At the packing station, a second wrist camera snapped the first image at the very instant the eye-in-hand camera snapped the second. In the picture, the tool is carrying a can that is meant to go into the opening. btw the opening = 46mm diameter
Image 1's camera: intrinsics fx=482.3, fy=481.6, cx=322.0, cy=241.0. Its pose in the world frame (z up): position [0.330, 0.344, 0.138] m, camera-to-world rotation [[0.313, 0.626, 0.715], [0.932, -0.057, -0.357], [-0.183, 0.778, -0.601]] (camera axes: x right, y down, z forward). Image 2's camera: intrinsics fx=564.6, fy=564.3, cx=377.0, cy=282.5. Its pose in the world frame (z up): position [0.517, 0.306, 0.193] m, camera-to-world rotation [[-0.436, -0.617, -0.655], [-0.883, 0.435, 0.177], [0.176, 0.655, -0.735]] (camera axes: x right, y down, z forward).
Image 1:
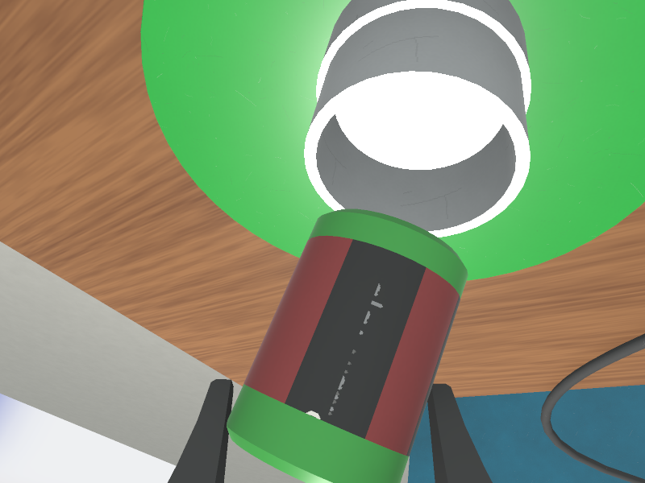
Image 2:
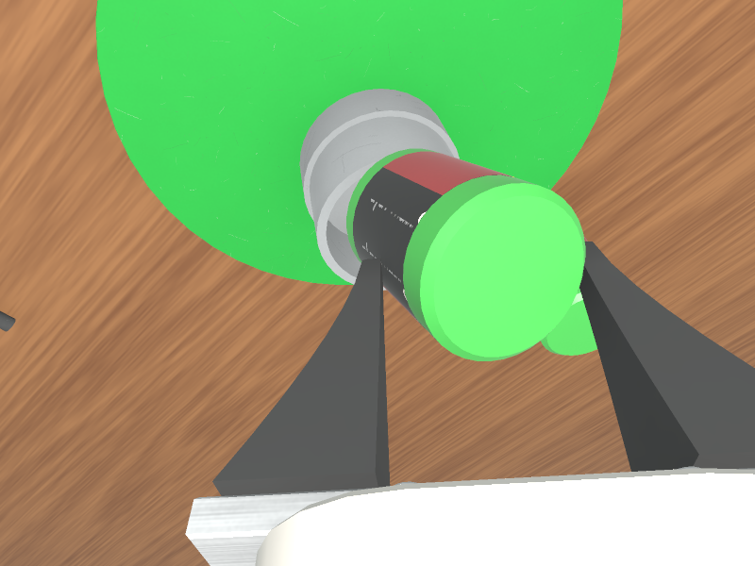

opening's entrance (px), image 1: (411, 169)
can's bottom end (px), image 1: (391, 245)
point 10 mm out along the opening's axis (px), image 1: (408, 200)
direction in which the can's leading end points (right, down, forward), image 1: [0.38, -0.88, 0.30]
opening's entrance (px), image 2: (398, 229)
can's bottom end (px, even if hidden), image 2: (409, 216)
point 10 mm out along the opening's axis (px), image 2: (405, 248)
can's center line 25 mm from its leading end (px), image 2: (448, 240)
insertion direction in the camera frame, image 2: [-0.18, -0.66, 0.73]
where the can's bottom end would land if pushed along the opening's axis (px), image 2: (399, 192)
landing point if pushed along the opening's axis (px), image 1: (396, 206)

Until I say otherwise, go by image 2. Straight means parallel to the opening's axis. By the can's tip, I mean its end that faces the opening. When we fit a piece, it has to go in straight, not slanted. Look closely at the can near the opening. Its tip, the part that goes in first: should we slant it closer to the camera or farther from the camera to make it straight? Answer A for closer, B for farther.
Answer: A

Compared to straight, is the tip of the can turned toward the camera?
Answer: No

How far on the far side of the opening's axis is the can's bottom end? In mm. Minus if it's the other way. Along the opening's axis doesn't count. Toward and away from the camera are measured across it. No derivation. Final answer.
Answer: -13.1

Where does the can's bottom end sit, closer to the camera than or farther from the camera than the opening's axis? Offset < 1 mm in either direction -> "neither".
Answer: closer

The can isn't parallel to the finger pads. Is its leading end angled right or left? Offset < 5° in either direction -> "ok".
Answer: left

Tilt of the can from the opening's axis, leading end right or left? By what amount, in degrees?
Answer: 15° left

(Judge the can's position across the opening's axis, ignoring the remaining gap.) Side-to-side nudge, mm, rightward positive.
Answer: -4.3 mm

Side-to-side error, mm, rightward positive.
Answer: 4.3 mm
